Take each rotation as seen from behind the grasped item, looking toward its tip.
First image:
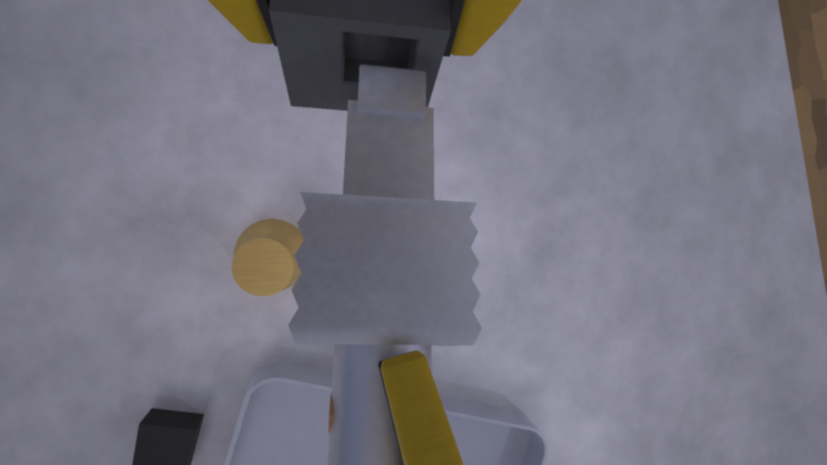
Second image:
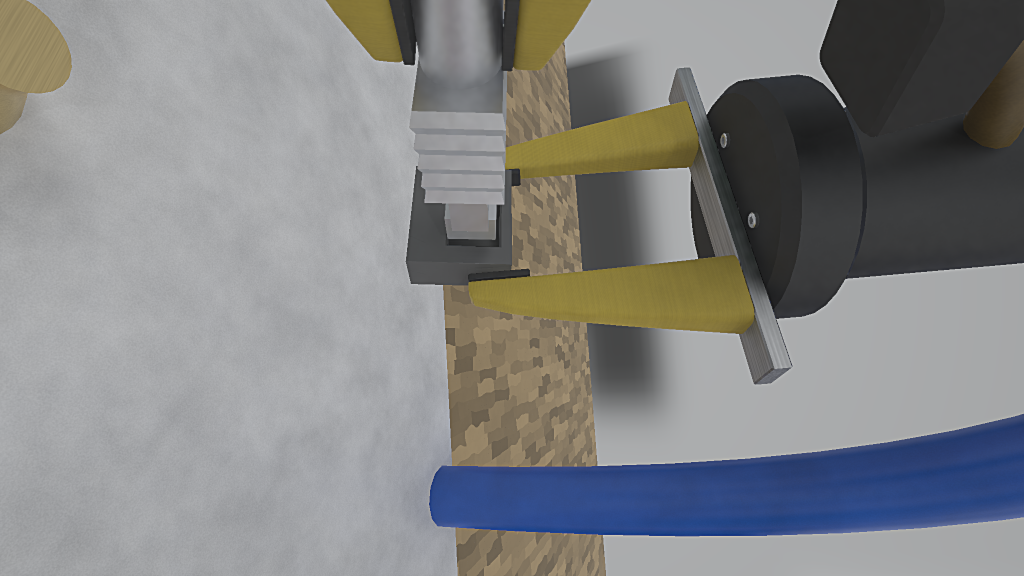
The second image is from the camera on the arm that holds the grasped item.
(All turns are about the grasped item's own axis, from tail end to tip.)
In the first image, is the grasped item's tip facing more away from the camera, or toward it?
Away
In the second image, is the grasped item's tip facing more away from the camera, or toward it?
Away
